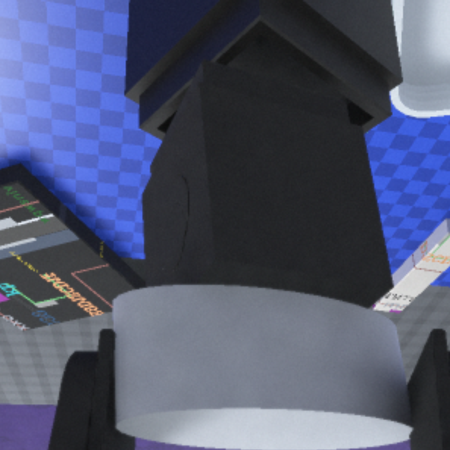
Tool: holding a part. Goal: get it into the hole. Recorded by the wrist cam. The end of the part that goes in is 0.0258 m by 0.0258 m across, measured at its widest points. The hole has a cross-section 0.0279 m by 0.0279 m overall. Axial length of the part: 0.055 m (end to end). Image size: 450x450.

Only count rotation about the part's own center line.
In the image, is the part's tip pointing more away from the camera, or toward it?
away

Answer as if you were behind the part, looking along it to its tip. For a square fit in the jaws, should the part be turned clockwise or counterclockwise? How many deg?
26° counterclockwise

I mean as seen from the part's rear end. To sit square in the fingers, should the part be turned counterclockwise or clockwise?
counterclockwise
